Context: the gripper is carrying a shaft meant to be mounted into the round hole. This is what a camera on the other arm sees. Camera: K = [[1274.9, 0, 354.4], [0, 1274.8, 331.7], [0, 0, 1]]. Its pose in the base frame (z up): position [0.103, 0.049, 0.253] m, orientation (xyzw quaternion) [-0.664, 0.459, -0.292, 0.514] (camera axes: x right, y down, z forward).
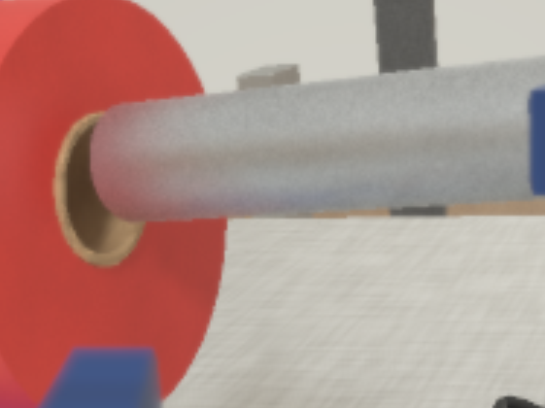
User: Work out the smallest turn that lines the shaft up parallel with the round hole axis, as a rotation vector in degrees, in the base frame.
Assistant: [5, 0, 4]

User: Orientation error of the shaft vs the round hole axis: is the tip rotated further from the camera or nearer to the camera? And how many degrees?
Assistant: Further, 5°

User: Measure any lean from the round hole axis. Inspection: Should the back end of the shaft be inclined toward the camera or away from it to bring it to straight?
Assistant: The back end should be inclined 5° away from the camera.

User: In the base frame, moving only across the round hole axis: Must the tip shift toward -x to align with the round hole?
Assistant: No

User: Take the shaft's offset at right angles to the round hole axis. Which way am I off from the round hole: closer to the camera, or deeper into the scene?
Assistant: Closer to the camera.

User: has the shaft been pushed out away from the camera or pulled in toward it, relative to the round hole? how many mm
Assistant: pulled in toward the camera, 2.6 mm

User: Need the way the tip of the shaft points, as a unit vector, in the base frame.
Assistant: [0.08, 0.99, -0.08]

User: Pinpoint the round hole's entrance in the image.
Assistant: (107, 190)

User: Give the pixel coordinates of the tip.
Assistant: (129, 163)

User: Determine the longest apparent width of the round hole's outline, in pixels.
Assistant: 128 px

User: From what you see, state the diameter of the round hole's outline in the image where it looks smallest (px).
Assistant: 75 px

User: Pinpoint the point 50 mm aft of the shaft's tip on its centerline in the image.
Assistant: (365, 143)

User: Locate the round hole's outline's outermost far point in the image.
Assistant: (143, 189)

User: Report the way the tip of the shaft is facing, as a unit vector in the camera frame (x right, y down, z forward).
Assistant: [-0.87, 0.00, 0.50]

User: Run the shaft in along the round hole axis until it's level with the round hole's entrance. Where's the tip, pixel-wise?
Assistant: (98, 163)

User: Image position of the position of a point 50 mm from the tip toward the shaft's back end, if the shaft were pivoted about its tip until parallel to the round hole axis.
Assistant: (378, 162)
